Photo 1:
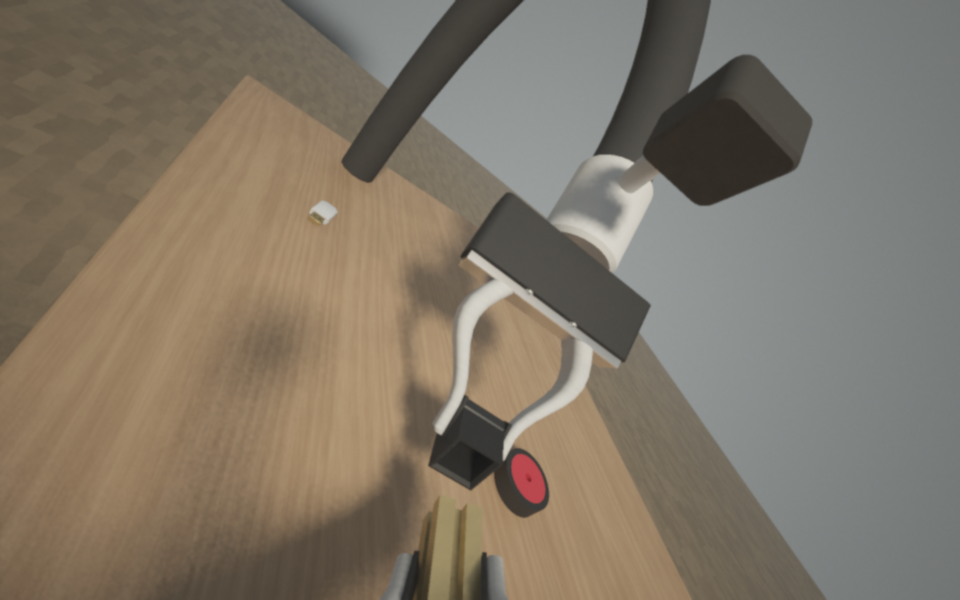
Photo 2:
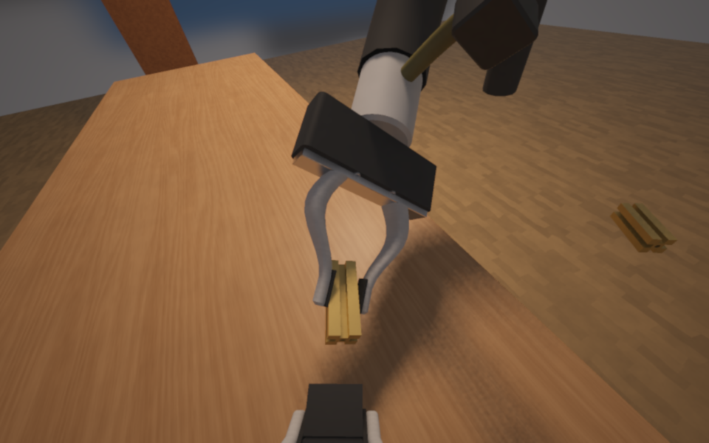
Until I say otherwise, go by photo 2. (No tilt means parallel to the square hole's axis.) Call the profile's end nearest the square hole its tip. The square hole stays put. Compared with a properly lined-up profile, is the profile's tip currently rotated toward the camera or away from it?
The tip is rotated 2° away from the camera.

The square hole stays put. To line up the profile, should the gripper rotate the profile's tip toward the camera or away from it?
Rotate the tip 2° toward the camera.

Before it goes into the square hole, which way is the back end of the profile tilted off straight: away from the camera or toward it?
The back end is tilted 2° toward the camera.

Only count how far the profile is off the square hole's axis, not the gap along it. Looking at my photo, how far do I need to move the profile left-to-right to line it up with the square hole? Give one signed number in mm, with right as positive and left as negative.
-2.2 mm

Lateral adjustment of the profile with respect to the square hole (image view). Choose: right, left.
Left

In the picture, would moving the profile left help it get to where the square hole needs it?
Yes

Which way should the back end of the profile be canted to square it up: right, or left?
It should be canted right.

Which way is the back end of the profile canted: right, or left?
It's canted left.
